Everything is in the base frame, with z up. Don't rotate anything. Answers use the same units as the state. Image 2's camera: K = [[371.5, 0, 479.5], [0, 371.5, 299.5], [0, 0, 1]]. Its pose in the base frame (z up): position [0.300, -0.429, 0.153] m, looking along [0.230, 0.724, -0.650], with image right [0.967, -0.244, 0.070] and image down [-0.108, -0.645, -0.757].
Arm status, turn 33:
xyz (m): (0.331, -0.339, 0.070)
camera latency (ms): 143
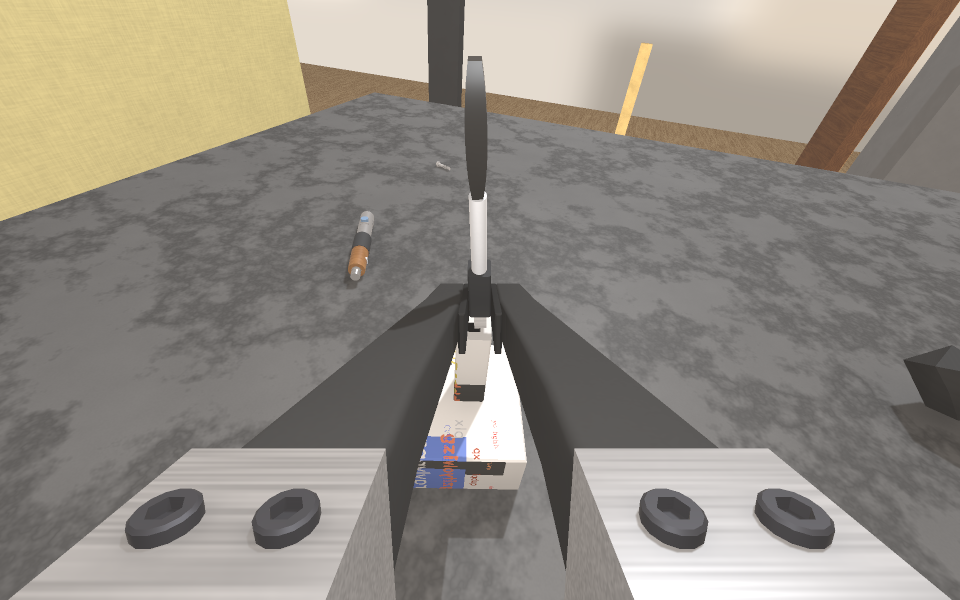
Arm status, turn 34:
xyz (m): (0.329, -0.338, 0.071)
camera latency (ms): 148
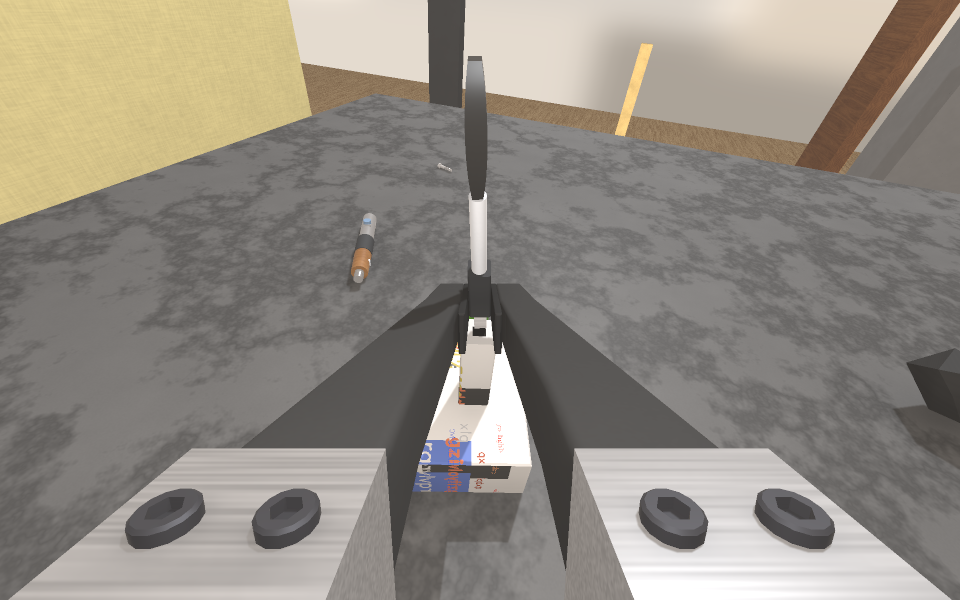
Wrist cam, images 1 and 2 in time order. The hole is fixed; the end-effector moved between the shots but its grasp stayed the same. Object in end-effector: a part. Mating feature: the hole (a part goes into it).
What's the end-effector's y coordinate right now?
-0.338 m
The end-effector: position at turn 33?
(0.331, -0.339, 0.070)
